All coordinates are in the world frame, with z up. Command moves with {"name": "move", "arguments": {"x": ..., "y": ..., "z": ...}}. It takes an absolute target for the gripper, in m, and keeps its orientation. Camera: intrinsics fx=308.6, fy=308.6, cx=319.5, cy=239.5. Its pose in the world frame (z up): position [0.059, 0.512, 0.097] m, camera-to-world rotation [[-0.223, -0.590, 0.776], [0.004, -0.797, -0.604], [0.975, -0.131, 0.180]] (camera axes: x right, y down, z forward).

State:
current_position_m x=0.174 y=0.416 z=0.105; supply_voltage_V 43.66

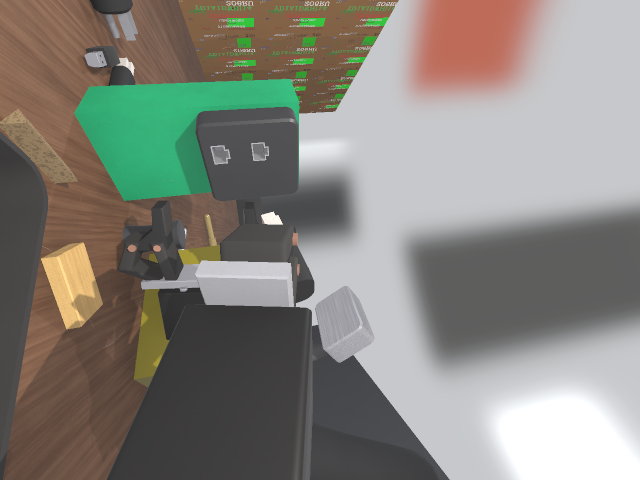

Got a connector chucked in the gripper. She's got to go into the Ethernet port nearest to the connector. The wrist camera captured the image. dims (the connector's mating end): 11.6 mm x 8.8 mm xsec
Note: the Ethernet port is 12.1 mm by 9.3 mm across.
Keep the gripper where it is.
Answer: {"name": "move", "arguments": {"x": 0.174, "y": 0.416, "z": 0.105}}
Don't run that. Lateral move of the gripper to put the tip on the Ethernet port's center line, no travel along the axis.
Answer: {"name": "move", "arguments": {"x": 0.175, "y": 0.414, "z": 0.106}}
